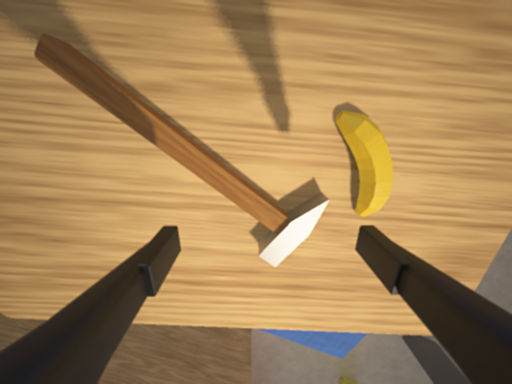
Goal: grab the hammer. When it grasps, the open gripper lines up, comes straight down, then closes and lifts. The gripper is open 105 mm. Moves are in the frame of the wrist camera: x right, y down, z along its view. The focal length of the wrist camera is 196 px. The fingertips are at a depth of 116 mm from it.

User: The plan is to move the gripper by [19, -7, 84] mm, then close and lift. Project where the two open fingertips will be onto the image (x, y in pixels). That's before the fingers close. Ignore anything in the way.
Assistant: [231, 211] and [333, 211]

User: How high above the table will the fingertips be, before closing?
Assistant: 8 mm

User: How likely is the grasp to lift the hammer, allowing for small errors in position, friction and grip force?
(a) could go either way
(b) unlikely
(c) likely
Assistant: c

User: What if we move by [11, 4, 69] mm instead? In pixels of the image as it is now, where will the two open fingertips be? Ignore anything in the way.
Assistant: [219, 225] and [330, 225]

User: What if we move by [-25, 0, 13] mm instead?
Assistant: [148, 233] and [308, 233]
